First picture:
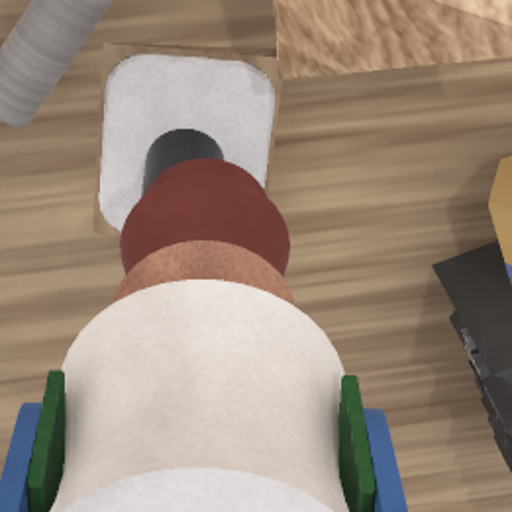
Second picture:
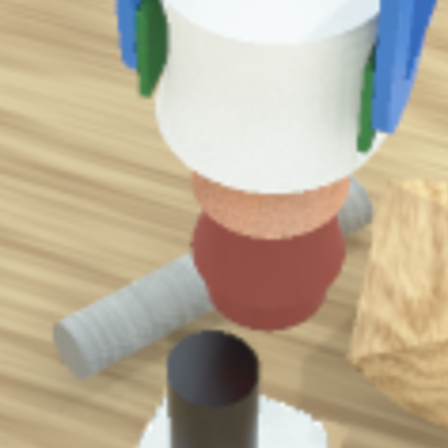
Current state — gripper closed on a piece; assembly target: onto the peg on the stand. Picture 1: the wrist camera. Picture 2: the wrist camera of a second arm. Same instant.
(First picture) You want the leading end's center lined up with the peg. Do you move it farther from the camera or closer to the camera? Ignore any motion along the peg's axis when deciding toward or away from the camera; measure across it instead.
Farther
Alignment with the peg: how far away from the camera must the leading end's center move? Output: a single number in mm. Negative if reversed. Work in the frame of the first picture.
14.5
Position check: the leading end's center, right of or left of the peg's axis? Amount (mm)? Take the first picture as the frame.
Right, 3.7 mm
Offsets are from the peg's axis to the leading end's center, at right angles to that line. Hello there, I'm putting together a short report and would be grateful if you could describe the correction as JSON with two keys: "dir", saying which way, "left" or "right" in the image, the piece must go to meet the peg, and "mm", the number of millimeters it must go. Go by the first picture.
{"dir": "left", "mm": 3.7}
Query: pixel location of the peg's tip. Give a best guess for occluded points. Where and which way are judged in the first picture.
(179, 270)
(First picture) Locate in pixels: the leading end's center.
(205, 215)
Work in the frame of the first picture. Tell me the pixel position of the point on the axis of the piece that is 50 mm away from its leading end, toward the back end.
(201, 441)
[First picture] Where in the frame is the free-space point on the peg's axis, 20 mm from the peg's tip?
(175, 346)
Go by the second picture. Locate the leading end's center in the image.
(266, 283)
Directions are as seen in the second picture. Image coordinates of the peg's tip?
(213, 368)
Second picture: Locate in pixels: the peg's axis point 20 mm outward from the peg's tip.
(212, 294)
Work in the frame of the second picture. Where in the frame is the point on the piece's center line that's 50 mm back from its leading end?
(273, 70)
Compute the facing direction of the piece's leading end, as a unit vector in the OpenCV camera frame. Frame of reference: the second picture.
[0.10, 0.65, 0.75]
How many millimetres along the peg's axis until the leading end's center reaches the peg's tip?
6.8 mm
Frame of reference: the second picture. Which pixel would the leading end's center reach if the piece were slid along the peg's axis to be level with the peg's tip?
(265, 307)
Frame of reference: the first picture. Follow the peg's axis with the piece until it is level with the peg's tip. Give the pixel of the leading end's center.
(205, 193)
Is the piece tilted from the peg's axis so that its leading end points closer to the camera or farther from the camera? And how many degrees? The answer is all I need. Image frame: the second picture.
0°
